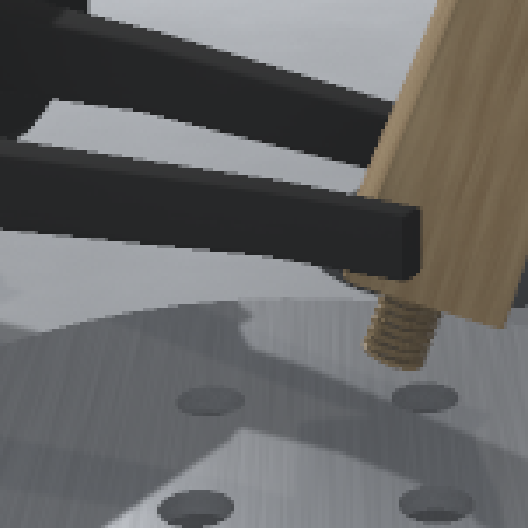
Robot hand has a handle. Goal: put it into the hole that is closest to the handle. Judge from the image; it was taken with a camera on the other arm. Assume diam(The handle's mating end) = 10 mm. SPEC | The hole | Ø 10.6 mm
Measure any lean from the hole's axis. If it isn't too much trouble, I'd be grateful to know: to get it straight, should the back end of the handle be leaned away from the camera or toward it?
Toward

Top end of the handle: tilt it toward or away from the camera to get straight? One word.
toward

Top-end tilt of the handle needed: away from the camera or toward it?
The top end needs tilting 4° toward the camera.

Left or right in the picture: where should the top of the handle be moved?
Left

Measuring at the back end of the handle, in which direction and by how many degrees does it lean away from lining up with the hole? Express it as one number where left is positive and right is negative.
-19°

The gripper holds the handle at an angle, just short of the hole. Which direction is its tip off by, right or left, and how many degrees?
Left, 19 degrees

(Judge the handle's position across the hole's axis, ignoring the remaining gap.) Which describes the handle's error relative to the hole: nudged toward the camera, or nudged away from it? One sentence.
It's nudged toward the camera.

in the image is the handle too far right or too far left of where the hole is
too far left

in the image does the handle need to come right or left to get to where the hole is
right
